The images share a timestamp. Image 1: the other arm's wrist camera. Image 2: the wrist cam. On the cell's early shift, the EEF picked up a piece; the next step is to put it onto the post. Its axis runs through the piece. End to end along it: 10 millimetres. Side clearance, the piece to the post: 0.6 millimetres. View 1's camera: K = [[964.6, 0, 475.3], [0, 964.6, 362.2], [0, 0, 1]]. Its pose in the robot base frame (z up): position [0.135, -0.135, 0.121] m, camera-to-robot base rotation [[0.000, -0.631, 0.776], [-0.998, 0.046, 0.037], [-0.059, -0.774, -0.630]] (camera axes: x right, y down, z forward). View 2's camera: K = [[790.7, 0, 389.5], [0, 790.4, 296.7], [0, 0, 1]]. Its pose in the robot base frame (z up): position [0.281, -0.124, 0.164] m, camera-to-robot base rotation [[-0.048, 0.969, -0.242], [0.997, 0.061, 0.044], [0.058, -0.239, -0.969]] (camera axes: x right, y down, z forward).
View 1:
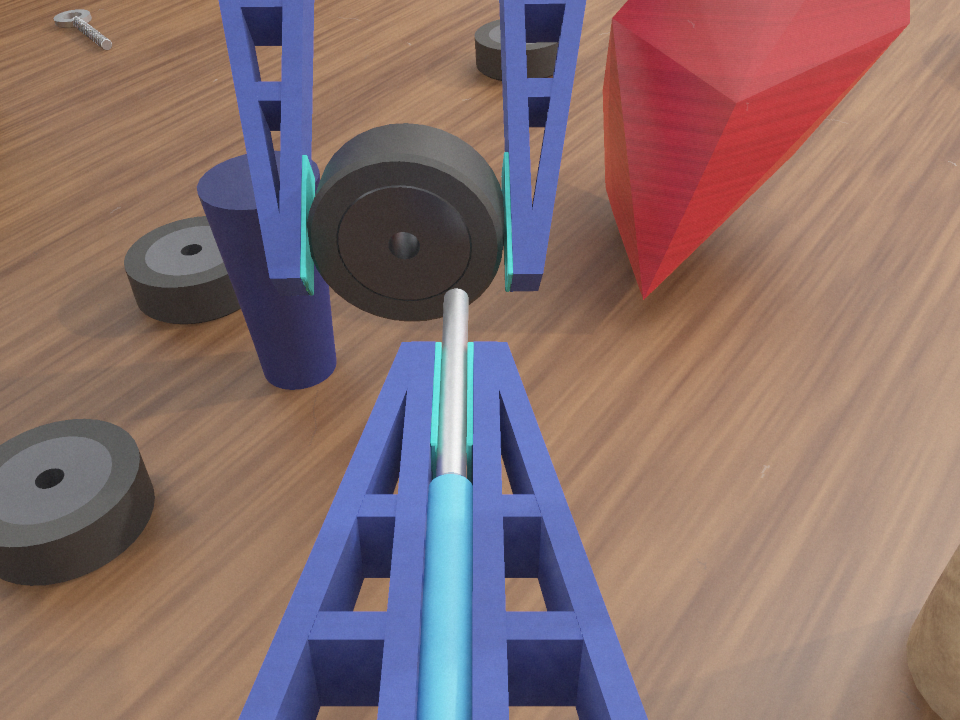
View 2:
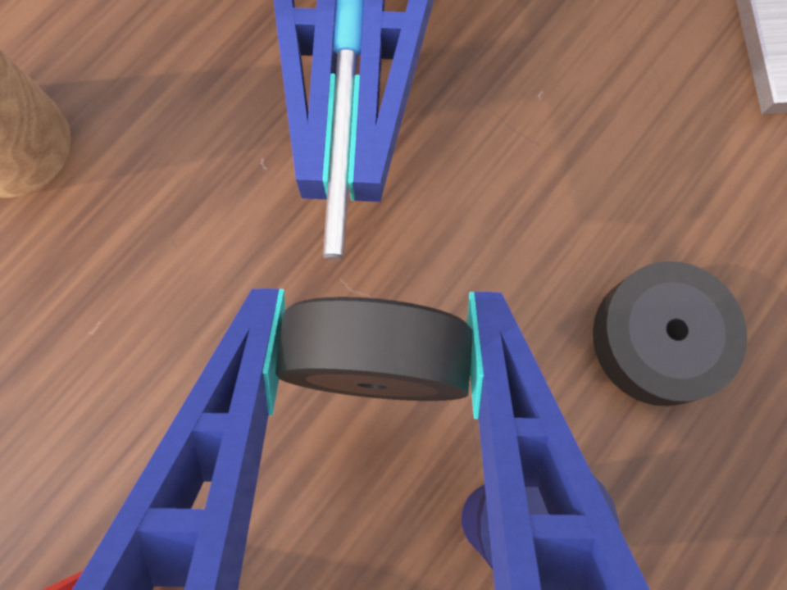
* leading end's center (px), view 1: [404, 245]
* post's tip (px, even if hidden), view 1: [456, 296]
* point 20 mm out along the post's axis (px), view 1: [458, 223]
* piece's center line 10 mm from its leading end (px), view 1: [410, 210]
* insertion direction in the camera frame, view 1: [0.00, 0.63, -0.78]
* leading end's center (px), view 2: [378, 320]
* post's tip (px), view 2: [333, 259]
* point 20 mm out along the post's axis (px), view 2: [324, 384]
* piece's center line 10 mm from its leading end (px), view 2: [372, 385]
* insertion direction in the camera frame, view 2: [0.05, -0.97, 0.23]
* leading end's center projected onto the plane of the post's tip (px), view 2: [382, 257]
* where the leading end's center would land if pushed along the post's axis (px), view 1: [400, 284]
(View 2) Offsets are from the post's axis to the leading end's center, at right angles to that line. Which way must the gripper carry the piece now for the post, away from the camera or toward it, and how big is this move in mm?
Away from the camera, 2.6 mm.
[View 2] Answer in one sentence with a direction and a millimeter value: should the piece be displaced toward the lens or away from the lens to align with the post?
It should be displaced 2.6 mm away from the lens.
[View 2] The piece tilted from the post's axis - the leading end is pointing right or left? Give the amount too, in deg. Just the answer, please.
3° right
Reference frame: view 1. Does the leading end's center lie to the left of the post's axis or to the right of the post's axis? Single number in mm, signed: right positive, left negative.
-7.9
